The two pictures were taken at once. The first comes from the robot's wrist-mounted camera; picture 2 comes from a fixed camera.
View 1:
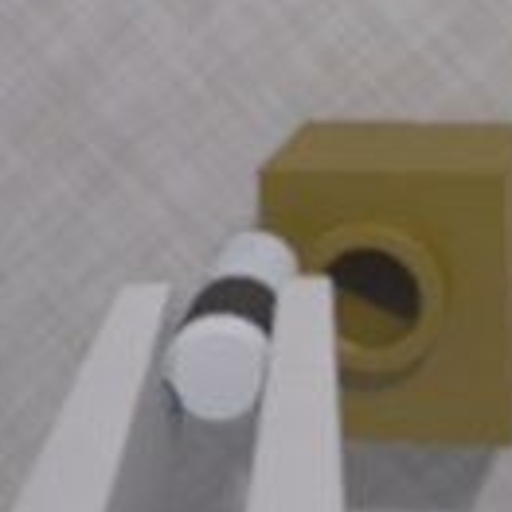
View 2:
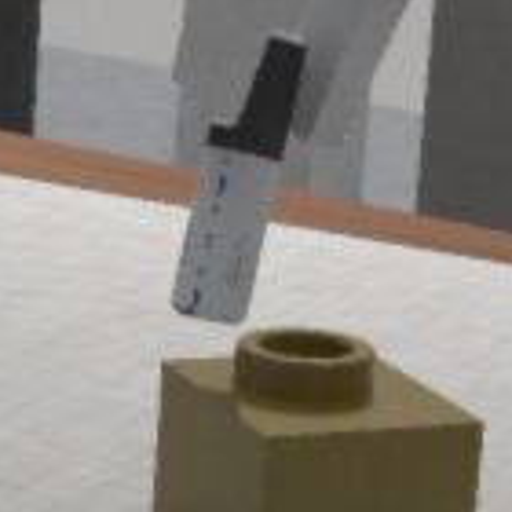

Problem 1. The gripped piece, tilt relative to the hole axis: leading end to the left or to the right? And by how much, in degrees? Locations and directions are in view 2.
8.3° left

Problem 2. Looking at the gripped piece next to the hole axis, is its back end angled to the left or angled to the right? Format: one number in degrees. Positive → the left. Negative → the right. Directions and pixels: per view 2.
-8.3

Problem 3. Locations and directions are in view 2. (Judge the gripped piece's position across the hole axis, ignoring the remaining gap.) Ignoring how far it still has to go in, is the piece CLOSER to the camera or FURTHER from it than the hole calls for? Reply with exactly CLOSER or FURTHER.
CLOSER

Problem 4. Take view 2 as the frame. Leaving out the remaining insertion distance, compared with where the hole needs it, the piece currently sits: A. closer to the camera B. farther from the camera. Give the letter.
A

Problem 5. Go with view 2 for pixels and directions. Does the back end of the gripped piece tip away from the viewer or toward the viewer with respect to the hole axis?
away

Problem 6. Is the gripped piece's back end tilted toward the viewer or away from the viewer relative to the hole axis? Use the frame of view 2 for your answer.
away

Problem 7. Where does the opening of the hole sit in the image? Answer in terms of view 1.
(367, 300)

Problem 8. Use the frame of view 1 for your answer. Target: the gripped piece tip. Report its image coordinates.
(255, 273)

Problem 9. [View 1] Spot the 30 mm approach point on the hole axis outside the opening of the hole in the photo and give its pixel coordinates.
(306, 412)

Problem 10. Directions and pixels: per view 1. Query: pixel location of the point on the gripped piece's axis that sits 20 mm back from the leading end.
(240, 314)

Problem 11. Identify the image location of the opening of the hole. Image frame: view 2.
(306, 344)

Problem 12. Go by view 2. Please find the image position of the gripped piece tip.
(206, 320)

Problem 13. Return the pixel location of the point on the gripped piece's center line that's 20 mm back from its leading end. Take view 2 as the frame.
(236, 184)

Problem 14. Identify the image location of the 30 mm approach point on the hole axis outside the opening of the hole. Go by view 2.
(322, 141)

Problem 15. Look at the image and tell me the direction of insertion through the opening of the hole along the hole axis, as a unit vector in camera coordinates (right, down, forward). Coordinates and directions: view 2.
[-0.10, 0.97, 0.21]

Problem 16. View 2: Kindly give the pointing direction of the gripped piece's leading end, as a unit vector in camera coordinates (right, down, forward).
[-0.22, 0.98, -0.03]

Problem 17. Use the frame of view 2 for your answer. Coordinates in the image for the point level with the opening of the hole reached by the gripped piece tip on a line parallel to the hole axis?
(204, 340)

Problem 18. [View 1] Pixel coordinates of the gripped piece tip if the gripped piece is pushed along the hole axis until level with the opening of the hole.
(261, 264)

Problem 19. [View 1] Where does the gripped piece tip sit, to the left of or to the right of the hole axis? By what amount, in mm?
14.1 mm left

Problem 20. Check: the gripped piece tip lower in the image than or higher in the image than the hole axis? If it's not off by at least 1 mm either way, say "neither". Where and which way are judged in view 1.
higher

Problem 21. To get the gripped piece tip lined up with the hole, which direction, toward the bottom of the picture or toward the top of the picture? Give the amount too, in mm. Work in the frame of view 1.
4.1 mm down
